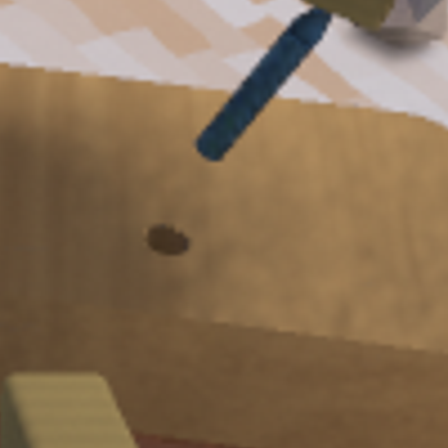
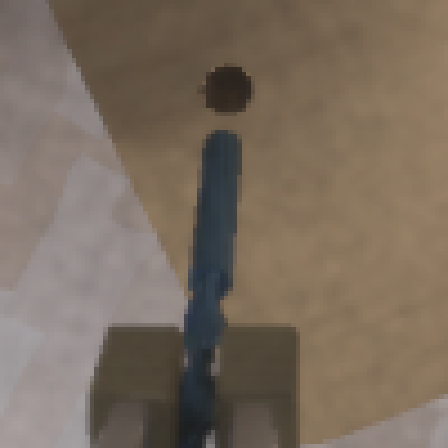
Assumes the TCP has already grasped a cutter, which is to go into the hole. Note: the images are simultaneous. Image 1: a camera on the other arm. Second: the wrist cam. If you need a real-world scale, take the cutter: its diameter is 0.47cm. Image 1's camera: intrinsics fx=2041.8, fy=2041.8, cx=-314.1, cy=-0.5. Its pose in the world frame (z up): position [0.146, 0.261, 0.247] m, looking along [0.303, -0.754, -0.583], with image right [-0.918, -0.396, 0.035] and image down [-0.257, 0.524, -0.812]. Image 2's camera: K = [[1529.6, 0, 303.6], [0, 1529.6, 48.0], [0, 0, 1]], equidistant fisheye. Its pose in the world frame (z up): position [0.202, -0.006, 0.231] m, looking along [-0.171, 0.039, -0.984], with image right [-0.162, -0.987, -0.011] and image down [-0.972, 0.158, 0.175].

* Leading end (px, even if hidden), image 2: (223, 144)
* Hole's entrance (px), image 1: (167, 240)
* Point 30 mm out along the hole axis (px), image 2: (210, 145)
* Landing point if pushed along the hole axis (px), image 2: (232, 110)
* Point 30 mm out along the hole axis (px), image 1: (203, 87)
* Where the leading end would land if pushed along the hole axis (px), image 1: (185, 244)
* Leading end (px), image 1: (207, 150)
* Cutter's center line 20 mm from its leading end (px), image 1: (277, 66)
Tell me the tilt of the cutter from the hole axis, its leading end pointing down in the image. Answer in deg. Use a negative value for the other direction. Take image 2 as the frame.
-19.6
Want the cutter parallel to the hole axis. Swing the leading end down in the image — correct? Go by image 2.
Yes
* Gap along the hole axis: 1.88 cm
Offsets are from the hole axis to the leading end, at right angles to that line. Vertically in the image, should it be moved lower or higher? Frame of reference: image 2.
Higher
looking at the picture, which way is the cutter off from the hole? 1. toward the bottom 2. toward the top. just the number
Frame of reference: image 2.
1
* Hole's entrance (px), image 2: (227, 90)
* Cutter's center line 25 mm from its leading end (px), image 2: (210, 274)
